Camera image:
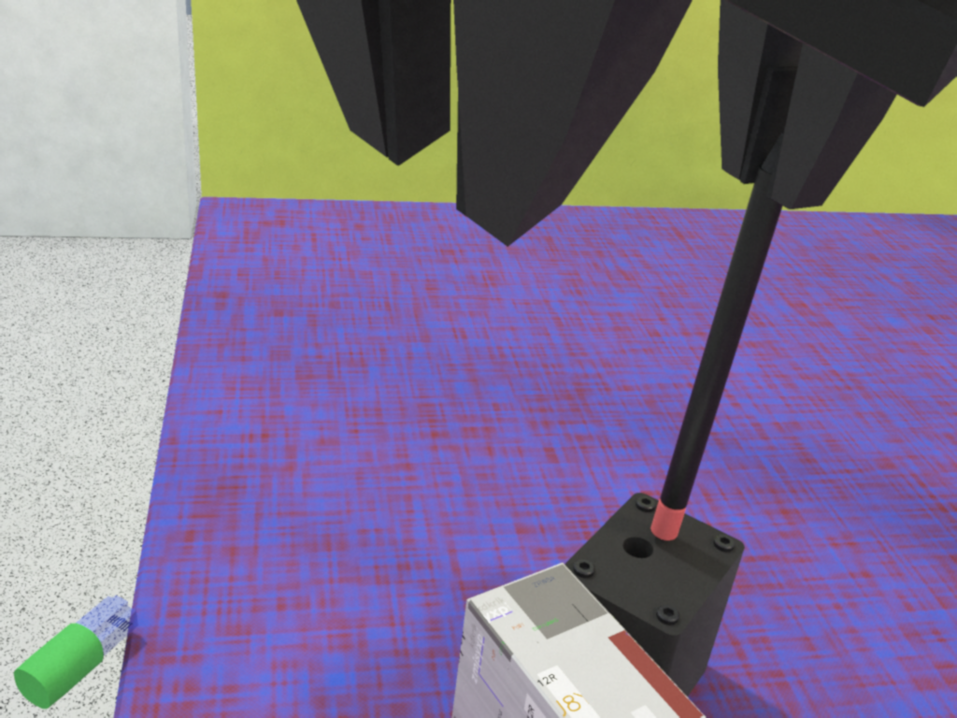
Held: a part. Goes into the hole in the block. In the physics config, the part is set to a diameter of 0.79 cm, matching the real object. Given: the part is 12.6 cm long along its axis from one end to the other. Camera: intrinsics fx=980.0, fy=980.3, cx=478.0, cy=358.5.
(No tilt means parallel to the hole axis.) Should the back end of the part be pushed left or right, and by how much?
Left, 2.0°
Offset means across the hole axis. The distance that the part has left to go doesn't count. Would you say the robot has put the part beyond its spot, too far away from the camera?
Yes
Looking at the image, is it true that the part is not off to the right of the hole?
No
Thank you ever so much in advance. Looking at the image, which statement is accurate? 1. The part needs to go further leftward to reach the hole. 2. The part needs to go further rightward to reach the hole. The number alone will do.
1
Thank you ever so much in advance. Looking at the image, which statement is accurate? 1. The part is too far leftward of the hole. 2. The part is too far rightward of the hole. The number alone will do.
2
